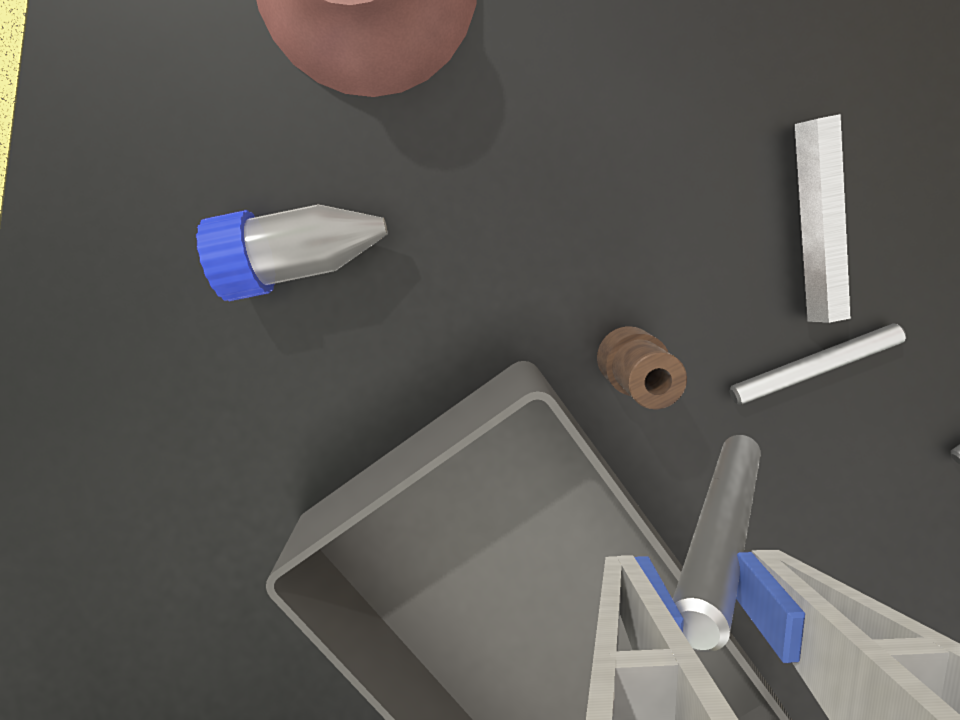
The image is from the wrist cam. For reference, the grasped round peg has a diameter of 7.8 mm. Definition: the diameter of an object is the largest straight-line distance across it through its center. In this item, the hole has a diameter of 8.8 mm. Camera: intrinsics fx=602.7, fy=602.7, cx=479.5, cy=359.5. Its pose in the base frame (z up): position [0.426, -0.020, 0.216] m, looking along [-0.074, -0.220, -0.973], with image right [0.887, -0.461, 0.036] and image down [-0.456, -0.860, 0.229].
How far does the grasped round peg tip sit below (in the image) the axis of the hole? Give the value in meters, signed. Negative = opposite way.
0.0000
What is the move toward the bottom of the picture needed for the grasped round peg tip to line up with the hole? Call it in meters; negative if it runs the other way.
0.0000
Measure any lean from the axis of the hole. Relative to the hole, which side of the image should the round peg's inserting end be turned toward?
Left
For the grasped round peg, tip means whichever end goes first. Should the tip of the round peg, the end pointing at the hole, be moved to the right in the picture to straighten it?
No
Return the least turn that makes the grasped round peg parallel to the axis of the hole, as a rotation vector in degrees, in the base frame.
[12, 27, 0]
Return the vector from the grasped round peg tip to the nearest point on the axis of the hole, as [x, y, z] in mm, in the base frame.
[0.1, 0.0, 0.0]
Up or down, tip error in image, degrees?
Up 2°
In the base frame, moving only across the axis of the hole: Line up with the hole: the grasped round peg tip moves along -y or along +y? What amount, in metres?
0.0000 m
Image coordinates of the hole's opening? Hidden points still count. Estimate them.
[658, 381]
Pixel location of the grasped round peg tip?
[741, 449]
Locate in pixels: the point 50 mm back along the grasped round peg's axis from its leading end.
[711, 570]
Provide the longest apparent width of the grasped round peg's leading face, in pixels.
28 px
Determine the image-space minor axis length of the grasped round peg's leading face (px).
24 px
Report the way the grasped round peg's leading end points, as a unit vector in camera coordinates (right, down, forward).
[0.46, -0.24, 0.85]
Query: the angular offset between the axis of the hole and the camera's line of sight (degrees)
24 degrees
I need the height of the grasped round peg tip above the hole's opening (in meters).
0.0572 m
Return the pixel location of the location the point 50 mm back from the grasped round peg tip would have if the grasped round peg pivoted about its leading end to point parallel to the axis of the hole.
[903, 582]
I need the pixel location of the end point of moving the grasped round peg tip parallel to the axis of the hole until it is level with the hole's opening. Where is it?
[658, 381]
